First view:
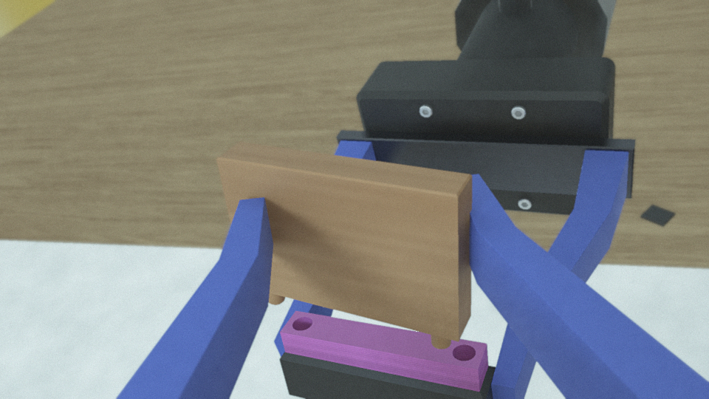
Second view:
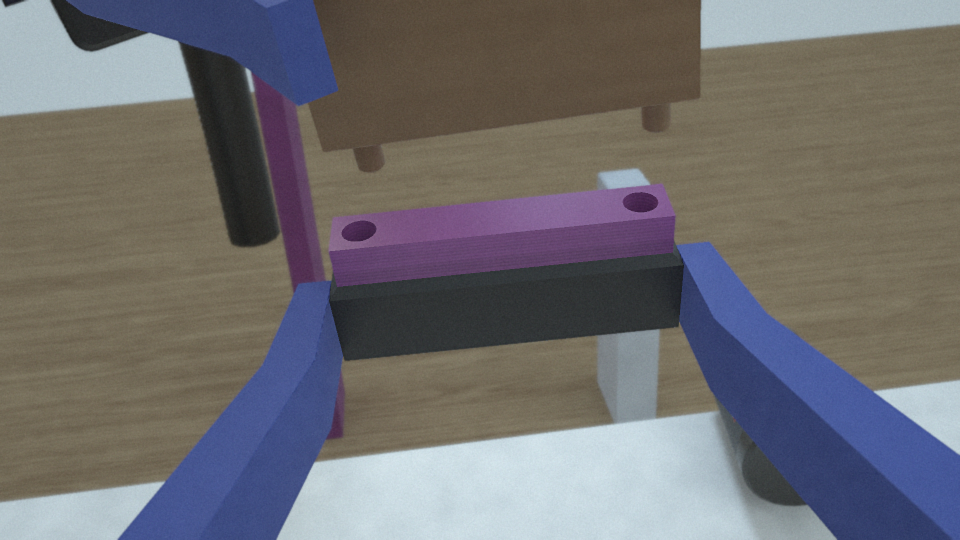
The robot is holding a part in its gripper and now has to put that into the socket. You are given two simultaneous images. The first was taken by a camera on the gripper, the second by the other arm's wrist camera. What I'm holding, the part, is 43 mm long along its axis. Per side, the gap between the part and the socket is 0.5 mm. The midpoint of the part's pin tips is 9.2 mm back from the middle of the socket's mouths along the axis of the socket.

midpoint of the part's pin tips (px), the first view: [354, 321]
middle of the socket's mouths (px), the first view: [378, 337]
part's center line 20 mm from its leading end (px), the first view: [346, 254]
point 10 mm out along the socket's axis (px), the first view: [373, 306]
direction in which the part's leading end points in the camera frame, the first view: [0.09, 0.86, 0.50]
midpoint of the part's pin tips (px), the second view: [512, 147]
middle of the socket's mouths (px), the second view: [499, 216]
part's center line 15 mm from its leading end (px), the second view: [499, 59]
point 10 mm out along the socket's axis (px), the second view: [495, 163]
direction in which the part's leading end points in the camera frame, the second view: [0.15, 0.76, 0.63]
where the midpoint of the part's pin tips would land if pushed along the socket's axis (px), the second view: [515, 195]
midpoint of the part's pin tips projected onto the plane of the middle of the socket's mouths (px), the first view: [359, 349]
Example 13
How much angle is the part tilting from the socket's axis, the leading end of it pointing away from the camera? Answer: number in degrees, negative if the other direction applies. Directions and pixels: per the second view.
0
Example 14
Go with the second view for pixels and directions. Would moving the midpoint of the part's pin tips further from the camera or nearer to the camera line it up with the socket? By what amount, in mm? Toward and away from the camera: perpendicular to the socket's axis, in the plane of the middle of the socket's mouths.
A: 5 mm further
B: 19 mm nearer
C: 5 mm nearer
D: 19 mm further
C
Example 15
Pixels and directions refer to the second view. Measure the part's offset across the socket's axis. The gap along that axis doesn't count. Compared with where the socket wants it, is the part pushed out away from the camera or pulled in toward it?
Pushed out
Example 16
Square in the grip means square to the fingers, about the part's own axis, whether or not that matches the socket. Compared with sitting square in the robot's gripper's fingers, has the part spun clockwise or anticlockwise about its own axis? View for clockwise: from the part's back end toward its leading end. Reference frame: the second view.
clockwise
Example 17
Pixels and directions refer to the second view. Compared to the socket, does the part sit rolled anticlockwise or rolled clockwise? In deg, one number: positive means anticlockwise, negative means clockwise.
-3
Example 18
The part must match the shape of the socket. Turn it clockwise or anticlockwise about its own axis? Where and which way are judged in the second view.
anticlockwise
